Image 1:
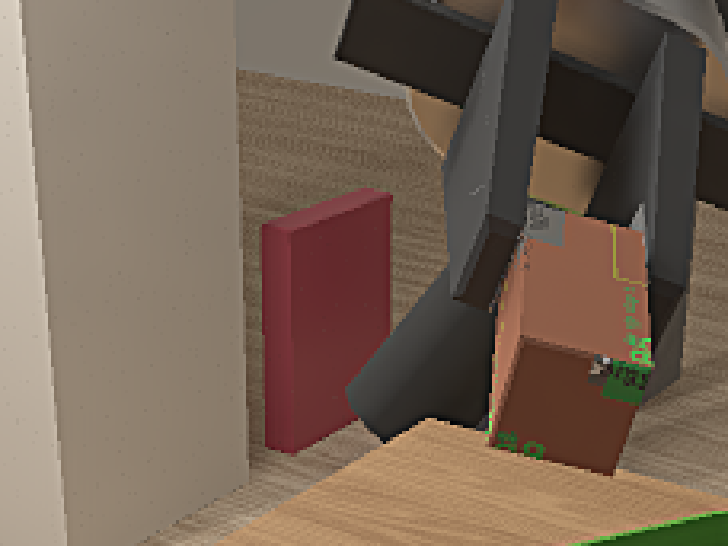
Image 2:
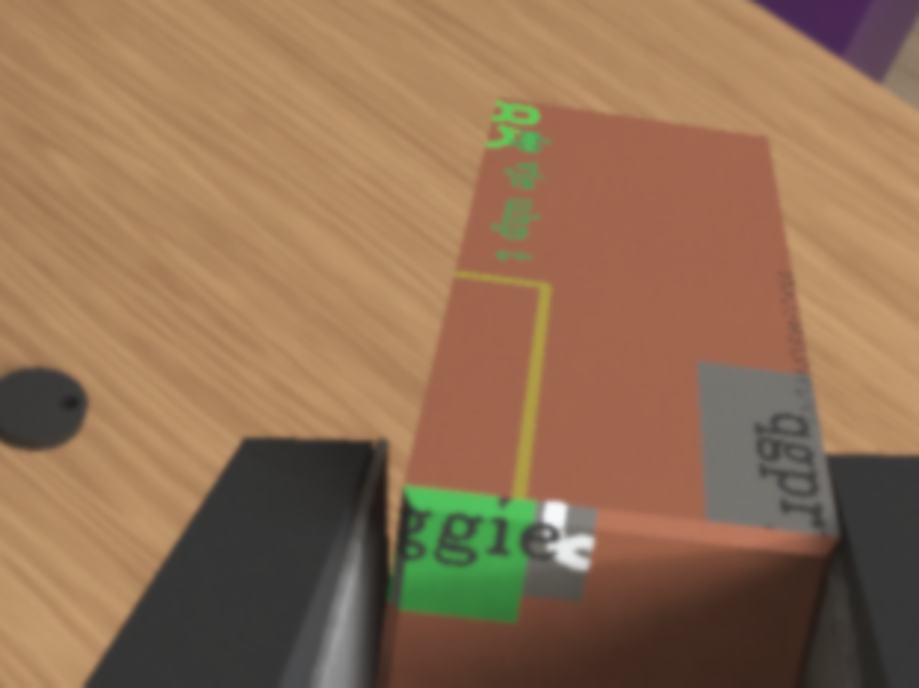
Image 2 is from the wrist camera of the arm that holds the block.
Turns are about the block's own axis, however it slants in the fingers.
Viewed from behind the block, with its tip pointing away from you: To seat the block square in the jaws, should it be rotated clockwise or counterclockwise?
Counterclockwise
